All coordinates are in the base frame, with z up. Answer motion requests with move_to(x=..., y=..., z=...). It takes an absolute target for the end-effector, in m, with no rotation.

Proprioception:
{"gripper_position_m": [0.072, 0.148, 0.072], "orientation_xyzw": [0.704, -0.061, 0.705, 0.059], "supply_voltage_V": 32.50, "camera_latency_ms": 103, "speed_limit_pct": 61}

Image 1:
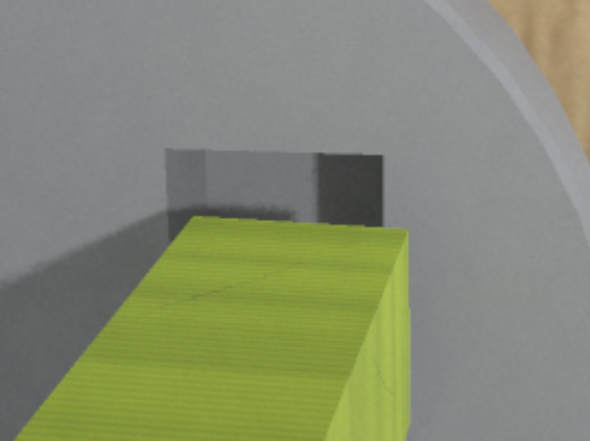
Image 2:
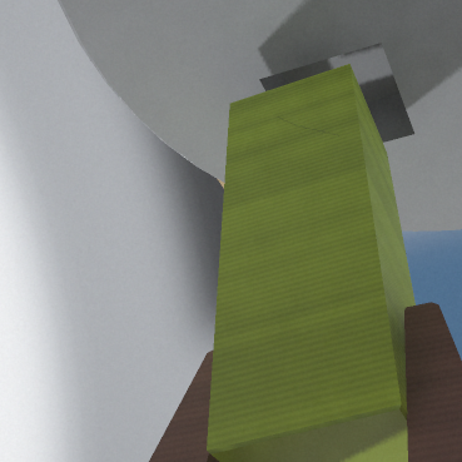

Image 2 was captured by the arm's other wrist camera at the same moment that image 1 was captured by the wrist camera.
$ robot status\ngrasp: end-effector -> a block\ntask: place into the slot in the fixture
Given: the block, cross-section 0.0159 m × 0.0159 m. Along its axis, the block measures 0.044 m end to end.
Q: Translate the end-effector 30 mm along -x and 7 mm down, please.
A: move_to(x=0.042, y=0.148, z=0.065)
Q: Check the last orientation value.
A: [0.704, -0.061, 0.705, 0.059]
